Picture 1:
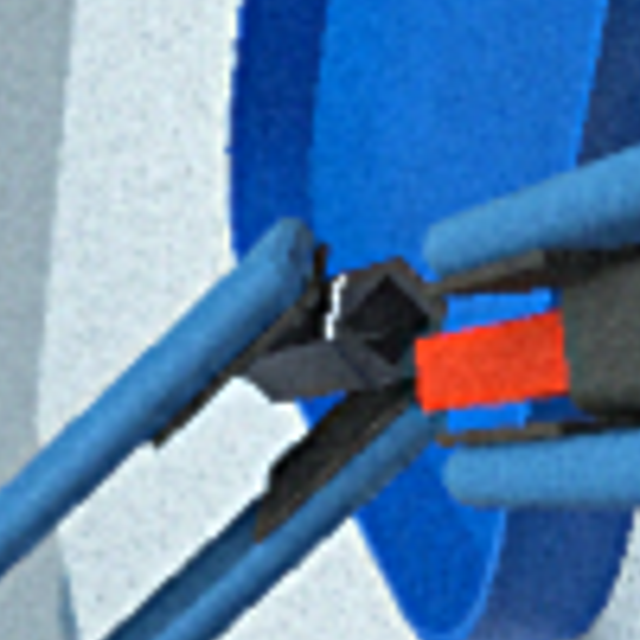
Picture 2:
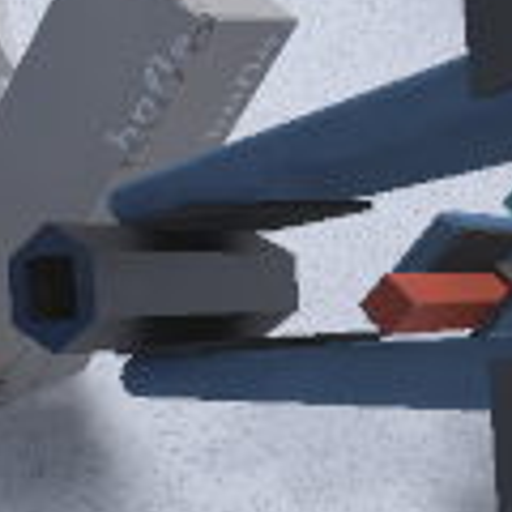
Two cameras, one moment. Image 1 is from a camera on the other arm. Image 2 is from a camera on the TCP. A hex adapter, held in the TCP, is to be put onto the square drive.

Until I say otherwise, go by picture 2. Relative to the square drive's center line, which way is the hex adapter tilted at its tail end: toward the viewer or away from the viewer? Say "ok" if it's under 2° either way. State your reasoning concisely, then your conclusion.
Leading end at [259, 285]
30 mm back along its center line: [100, 288]
If it were straight, that would be at [100, 288]
The difference has a component of 0.0 px toward the viewer
At about 7.12 px/mm, that's 0.0 / 7.12 = 0.0 mm
Its tail end leans asin(0.0 / 30) = 0° that way
So: ok
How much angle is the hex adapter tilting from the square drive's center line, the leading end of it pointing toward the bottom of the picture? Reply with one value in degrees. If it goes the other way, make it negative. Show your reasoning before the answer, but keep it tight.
Leading end at [259, 285]
30 mm back along its center line: [100, 288]
If it were straight, that would be at [100, 288]
The difference has a component of 0.0 px toward the top of the picture
At about 9.42 px/mm, that's 0.0 / 9.42 = 0.0 mm
Its tail end leans asin(0.0 / 30) = 0° that way
So: 0
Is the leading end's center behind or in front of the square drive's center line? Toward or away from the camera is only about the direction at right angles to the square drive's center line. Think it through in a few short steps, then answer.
Picture 2: leading end at [259, 285], square drive at [386, 305]
Picture 1: leading end at [389, 321], square drive at [452, 373]
Let g be the gap along the axis, d the offset away from picture 2's camera, and s the offset downward in picture 2
s ≈ -3.0 mm
In picture 2 it looks 15.7 mm out along the axis: 0.48 g + 0.88 d + 0.02 s = 15.7
In picture 1 it looks 5.2 mm out along the axis: 0.36 g - 0.72 d - 0.6 s = 5.2
Solving: g = 21.6 mm, d = 6.1 mm
So: behind
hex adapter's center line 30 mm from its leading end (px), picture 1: [302, 344]
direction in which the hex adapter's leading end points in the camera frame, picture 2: [0.56, -0.04, 0.82]
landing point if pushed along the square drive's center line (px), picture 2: [346, 284]
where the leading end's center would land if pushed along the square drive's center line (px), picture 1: [468, 299]
